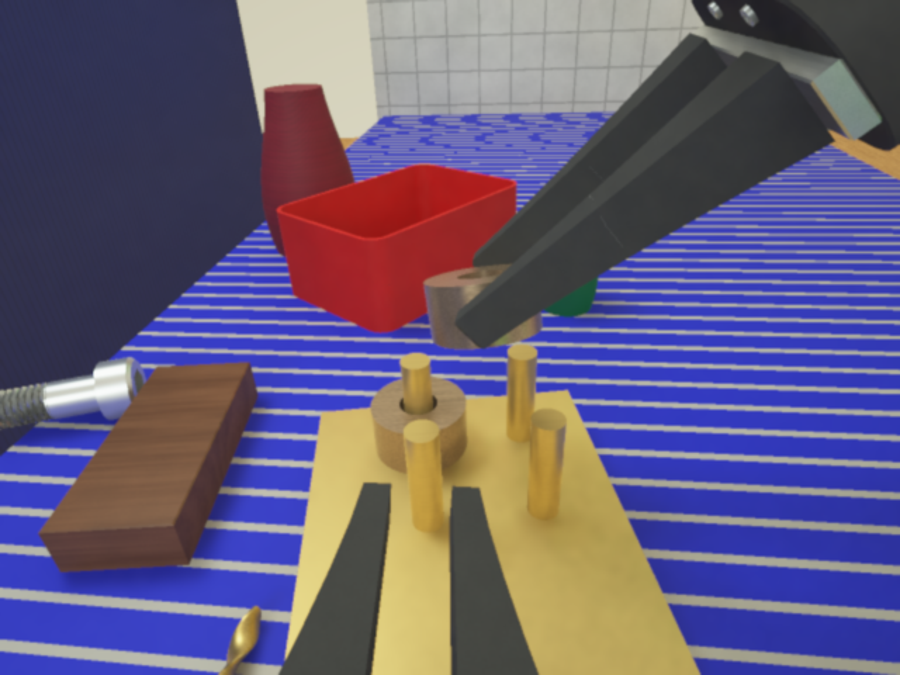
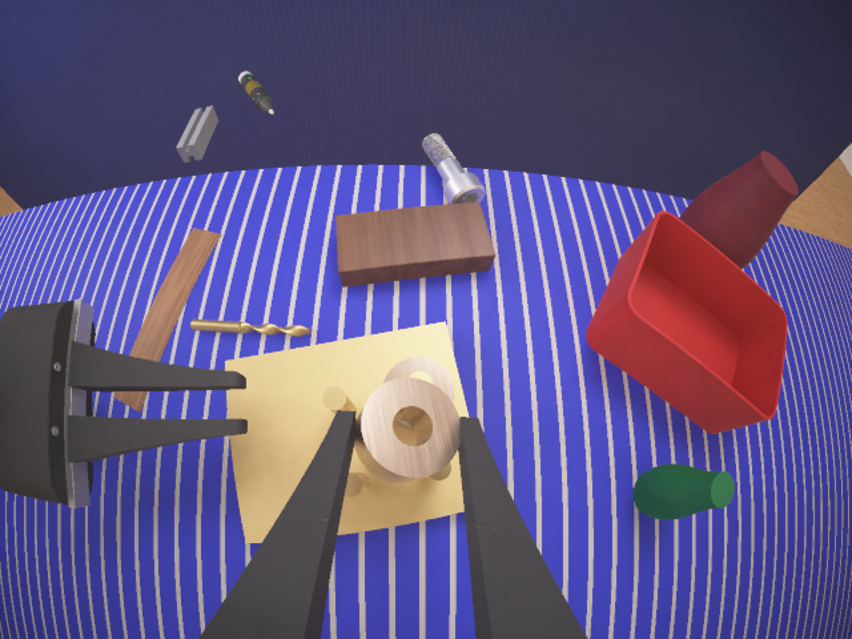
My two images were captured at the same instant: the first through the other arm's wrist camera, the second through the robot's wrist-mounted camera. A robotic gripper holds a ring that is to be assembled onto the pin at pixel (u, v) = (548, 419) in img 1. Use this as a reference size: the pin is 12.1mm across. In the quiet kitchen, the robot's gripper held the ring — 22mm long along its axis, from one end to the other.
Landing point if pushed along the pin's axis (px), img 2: (399, 441)
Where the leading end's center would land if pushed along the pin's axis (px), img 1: (487, 377)
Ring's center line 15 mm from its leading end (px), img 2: (408, 429)
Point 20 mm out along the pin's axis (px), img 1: (551, 370)
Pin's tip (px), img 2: (349, 485)
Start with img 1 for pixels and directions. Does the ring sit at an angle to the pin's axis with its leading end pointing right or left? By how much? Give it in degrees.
8° right
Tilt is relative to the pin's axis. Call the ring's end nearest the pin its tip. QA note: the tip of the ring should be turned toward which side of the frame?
Left
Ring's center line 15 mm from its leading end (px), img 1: (481, 292)
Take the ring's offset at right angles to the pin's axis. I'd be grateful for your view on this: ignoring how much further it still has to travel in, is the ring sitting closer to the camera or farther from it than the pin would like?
farther
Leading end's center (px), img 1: (487, 332)
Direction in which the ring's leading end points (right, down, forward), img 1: [0.14, 0.96, 0.25]
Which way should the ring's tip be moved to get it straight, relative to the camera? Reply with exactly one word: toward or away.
away
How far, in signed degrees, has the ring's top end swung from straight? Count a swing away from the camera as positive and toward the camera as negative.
+15°
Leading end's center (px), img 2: (398, 437)
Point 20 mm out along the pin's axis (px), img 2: (343, 486)
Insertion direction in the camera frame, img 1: [0.04, 0.86, 0.51]
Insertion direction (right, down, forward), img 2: [-0.05, 0.38, 0.92]
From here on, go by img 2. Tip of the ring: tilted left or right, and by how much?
Left by 15°
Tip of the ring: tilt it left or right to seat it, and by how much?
Right by 15°
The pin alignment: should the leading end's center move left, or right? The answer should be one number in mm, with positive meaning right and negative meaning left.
-23.7
